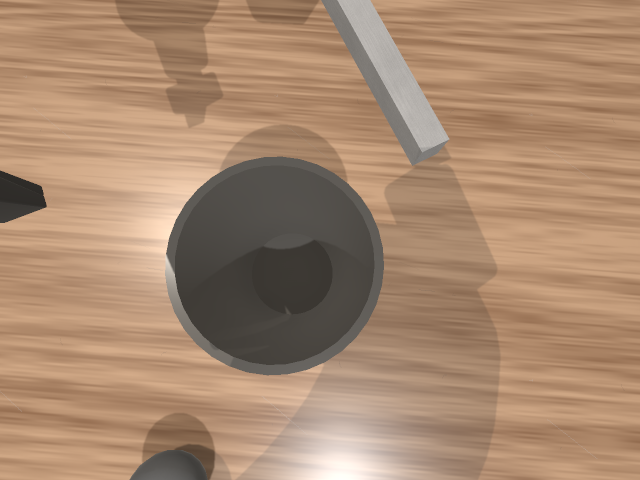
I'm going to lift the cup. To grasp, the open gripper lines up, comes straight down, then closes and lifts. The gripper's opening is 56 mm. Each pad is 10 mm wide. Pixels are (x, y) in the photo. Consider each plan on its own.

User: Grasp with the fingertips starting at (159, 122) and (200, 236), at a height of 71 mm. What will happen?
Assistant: A finger hits the cup on the way in.

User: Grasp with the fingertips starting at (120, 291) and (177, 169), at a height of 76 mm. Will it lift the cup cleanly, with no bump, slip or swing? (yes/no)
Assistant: no

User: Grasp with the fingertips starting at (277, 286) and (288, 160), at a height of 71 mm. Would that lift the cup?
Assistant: Yes.

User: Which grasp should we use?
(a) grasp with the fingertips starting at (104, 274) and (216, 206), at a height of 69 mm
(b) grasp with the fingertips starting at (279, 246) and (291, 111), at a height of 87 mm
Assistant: (b)
